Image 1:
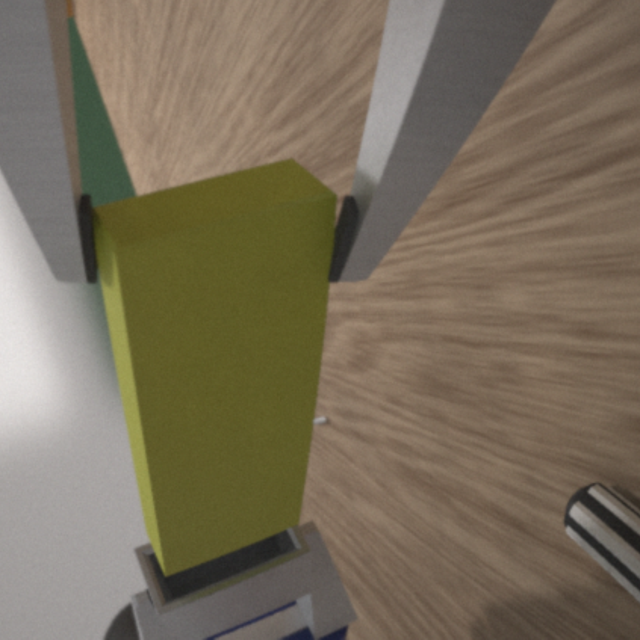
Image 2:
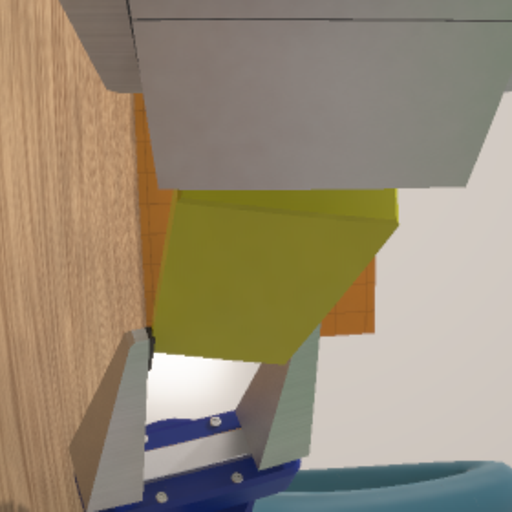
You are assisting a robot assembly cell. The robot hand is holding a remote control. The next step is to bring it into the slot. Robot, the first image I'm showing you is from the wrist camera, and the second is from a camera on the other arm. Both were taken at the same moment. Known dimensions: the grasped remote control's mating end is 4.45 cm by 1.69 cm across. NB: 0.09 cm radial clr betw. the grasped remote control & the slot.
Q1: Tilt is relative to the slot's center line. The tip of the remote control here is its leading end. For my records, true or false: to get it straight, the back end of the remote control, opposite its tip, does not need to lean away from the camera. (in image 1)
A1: True
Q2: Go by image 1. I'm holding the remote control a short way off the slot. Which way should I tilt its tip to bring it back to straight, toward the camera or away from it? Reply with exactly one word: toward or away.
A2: away
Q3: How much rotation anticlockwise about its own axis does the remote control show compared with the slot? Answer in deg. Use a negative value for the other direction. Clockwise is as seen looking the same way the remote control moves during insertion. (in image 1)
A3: +2
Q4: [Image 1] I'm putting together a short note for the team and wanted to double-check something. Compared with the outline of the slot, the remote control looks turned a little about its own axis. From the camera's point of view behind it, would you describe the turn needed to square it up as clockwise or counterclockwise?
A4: Clockwise
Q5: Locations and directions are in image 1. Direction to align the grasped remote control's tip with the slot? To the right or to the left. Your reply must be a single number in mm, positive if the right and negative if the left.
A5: -2.7
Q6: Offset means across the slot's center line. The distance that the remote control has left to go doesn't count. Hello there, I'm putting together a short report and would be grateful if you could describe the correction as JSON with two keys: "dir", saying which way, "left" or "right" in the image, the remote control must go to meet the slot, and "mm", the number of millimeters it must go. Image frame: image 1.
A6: {"dir": "left", "mm": 2.7}
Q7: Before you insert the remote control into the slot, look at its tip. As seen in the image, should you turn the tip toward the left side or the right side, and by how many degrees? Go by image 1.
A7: The right side, 8 degrees
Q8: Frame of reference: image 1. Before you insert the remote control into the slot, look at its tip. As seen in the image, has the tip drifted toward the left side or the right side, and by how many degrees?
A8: The left side, 8 degrees
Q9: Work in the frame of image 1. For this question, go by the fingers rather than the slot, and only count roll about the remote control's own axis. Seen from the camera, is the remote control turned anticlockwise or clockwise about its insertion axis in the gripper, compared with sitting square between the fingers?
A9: Anticlockwise
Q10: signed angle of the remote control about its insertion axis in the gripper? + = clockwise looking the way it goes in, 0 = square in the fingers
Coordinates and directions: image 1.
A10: -20°
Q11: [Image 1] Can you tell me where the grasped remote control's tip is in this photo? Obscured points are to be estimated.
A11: (222, 530)
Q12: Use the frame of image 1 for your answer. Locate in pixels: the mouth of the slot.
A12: (220, 551)
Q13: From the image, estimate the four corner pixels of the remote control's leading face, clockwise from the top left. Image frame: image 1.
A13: (150, 535), (273, 489), (295, 524), (167, 574)
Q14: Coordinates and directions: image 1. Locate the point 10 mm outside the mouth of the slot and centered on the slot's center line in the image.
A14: (217, 540)
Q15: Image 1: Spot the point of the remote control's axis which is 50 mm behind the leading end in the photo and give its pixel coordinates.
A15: (221, 431)
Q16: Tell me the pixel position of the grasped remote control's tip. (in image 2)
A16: (292, 175)
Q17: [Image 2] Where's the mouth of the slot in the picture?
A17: (310, 129)
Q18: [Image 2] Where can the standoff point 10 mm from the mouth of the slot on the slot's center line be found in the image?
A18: (307, 159)
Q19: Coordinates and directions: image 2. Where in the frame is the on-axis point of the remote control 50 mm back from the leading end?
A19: (251, 264)
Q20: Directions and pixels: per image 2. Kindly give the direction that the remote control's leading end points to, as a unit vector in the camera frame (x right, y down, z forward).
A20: [0.15, -0.56, -0.81]
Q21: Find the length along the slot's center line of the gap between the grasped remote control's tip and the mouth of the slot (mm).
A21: 15.5 mm
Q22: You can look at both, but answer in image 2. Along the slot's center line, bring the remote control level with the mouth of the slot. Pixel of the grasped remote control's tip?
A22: (296, 129)
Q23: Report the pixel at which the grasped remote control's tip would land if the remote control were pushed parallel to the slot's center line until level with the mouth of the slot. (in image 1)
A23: (228, 548)
